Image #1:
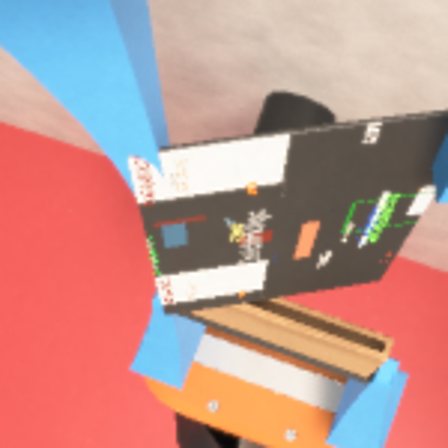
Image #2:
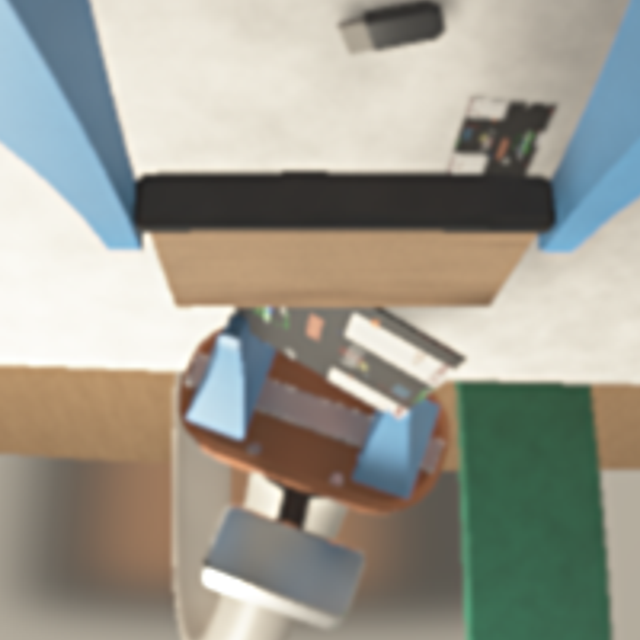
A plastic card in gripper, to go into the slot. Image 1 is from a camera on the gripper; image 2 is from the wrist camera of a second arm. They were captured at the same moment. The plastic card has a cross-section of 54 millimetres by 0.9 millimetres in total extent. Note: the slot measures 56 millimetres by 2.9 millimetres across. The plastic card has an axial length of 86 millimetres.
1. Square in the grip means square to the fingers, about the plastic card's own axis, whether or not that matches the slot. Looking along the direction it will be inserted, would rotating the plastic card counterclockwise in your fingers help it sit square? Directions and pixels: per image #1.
No

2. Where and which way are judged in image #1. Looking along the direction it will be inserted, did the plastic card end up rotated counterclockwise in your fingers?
Yes

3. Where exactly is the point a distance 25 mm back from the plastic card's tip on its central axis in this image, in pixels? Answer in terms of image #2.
(334,320)

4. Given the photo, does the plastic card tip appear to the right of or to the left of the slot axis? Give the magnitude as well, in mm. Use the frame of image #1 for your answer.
1 mm left

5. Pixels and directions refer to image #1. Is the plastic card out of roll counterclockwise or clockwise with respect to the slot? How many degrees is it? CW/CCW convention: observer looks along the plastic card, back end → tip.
30° counterclockwise

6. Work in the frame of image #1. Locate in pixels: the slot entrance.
(278,309)

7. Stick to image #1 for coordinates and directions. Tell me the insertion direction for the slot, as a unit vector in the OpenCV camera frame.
[0.03, 0.26, 0.97]

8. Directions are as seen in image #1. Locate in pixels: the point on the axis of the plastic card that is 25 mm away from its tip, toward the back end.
(281,264)

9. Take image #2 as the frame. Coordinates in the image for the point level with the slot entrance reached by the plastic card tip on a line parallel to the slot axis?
(344,283)

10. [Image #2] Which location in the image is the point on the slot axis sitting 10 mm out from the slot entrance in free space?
(331,310)

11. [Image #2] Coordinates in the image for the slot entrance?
(333,292)

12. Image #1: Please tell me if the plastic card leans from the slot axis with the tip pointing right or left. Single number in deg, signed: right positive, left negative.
-3

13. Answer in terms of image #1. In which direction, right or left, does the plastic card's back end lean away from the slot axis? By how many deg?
3° right

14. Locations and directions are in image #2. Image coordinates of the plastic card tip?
(343,288)

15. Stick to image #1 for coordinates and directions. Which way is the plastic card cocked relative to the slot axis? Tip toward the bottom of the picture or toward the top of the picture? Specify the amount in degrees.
4° down

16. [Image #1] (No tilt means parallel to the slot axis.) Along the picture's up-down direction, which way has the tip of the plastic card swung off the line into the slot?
Downward

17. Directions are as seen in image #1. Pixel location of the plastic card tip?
(273,297)

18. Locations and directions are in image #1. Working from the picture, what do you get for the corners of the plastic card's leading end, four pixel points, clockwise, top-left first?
(169,311), (373,279), (374,282), (170,315)

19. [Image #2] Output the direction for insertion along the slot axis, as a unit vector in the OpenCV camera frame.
[0.00, -0.30, -0.95]

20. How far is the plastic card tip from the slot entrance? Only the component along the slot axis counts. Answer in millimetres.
3 mm

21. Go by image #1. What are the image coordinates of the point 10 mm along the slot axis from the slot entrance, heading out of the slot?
(280,301)

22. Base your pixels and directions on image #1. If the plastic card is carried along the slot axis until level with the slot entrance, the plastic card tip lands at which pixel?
(273,299)
